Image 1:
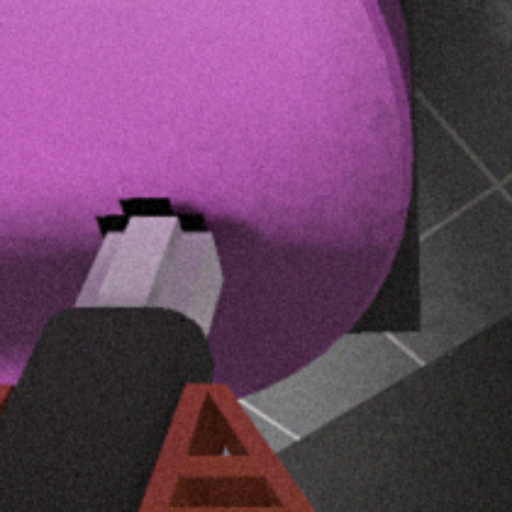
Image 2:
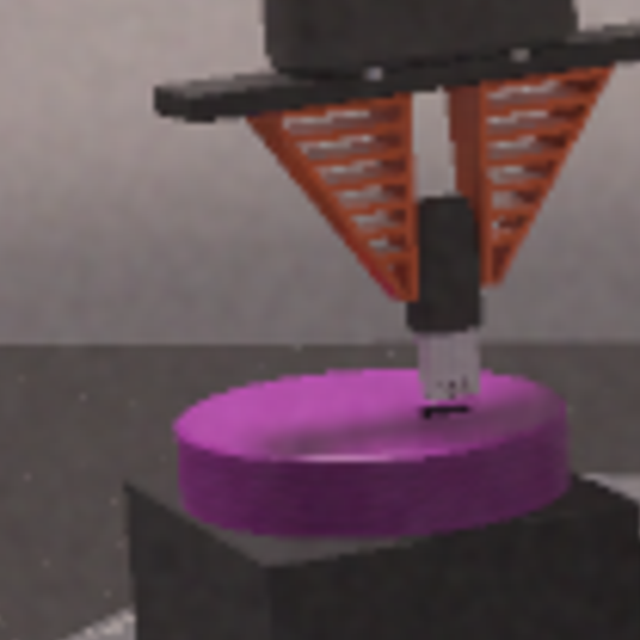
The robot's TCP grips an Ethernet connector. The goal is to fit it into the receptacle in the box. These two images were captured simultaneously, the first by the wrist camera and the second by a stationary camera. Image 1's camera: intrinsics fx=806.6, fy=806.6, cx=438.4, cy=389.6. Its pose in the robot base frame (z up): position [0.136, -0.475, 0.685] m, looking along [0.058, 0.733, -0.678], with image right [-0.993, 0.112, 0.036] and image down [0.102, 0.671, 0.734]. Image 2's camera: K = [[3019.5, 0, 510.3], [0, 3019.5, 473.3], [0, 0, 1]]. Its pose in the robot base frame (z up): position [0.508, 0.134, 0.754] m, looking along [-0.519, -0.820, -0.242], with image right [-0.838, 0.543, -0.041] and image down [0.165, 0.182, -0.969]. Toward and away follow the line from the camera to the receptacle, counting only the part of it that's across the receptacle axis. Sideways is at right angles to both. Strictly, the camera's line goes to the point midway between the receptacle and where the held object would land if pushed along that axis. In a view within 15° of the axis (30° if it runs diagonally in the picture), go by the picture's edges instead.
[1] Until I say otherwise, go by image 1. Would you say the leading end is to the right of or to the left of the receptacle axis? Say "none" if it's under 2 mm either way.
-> none
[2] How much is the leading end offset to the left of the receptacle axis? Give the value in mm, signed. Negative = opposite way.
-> -1.6
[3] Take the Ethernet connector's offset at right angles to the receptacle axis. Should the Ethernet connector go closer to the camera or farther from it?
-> Farther
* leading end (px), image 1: (167, 255)
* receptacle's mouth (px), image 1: (156, 240)
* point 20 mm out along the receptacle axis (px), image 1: (117, 361)
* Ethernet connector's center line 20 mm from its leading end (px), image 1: (121, 382)
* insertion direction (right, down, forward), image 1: [-0.04, -0.73, 0.68]
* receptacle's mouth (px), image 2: (444, 410)
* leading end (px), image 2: (451, 395)
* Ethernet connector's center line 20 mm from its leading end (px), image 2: (444, 306)
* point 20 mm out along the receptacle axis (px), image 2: (440, 321)
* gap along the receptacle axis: 3.1 mm
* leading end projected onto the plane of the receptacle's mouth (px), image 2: (452, 409)
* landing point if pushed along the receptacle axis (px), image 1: (172, 238)
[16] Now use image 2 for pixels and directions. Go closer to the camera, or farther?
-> Closer.
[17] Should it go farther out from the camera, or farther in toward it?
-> Farther in toward the camera, 1.0 mm.
